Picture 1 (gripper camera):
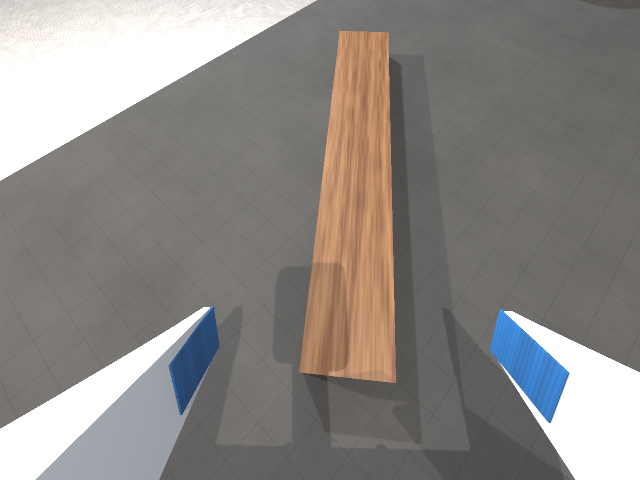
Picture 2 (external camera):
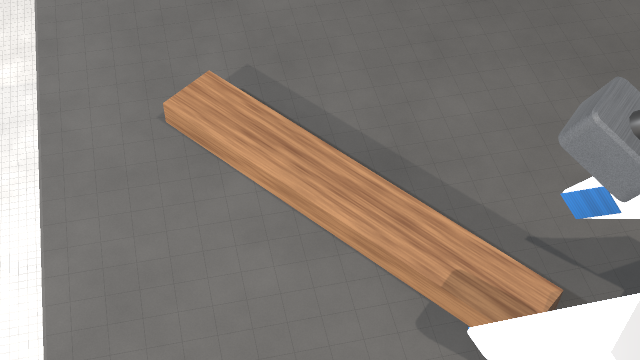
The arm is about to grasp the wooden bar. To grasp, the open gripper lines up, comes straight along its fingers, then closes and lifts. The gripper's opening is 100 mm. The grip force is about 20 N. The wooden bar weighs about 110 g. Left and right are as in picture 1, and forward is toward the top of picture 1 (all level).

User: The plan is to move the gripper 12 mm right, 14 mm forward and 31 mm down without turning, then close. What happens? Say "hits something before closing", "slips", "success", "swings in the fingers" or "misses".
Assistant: success

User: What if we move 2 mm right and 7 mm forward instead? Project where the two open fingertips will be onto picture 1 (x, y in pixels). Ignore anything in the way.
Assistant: [224, 305] and [492, 308]

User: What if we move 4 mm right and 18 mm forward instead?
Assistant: [235, 277] and [491, 279]
